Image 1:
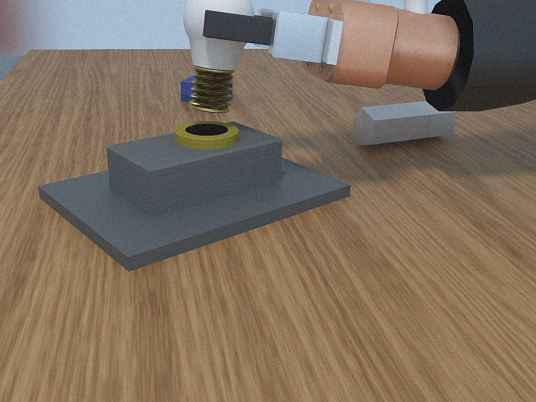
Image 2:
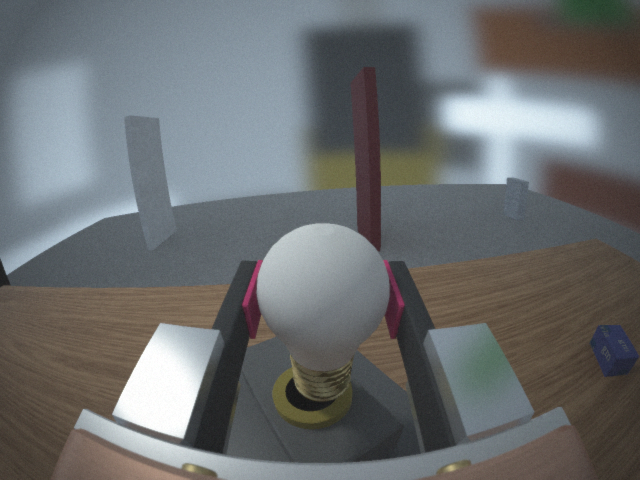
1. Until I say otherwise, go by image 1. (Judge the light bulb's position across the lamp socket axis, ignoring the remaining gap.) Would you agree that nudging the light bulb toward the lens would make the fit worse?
No

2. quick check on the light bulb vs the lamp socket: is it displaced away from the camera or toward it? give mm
away from the camera, 5.7 mm

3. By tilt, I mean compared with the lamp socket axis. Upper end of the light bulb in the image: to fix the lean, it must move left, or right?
left

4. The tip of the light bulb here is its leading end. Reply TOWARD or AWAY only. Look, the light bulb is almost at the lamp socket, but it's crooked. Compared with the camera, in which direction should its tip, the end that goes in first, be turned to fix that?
AWAY

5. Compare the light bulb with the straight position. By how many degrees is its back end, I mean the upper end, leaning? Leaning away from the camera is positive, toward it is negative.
+4°

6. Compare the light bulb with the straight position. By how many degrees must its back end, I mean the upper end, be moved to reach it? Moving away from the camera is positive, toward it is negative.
-4°

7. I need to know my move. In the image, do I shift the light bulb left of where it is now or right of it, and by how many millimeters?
Left of it, 2.0 mm
